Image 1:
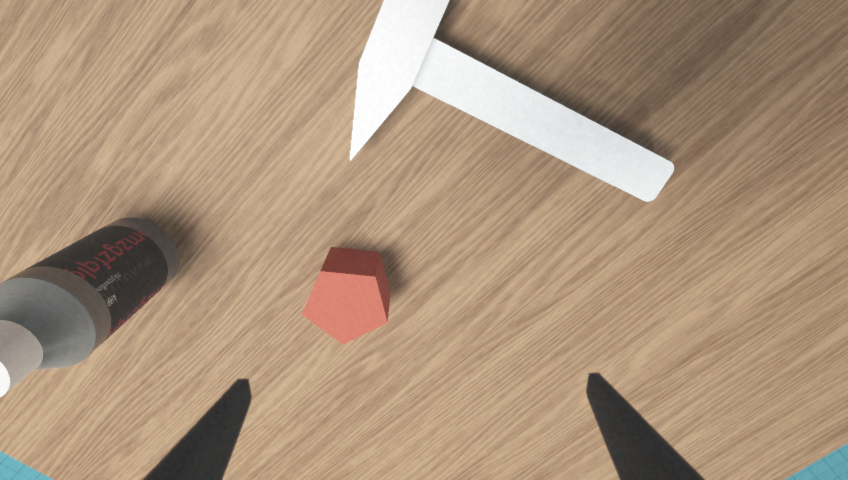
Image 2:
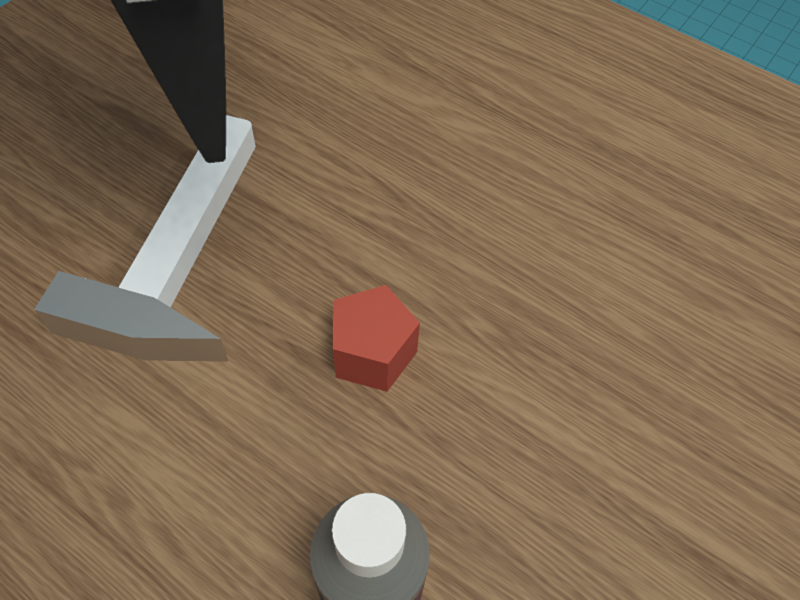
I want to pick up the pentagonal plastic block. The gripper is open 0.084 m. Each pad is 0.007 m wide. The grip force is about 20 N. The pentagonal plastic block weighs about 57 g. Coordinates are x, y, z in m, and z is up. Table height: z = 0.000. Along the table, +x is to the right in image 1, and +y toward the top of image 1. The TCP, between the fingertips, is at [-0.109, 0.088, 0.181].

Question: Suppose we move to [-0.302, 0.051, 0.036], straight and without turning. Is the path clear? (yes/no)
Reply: no
